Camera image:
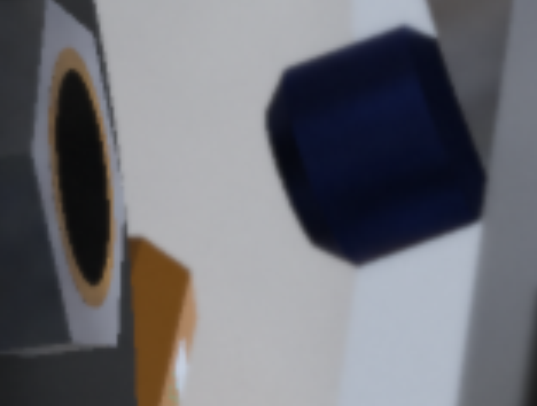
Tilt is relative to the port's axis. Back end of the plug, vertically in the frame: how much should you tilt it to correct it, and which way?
14°, down

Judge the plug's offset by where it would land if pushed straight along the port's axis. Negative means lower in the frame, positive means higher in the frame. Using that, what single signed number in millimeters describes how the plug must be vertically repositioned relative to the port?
+1.9 mm

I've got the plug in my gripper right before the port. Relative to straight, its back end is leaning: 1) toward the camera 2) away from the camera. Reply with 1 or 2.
1

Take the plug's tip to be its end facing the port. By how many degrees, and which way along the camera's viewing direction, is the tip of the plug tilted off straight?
4° away from the camera
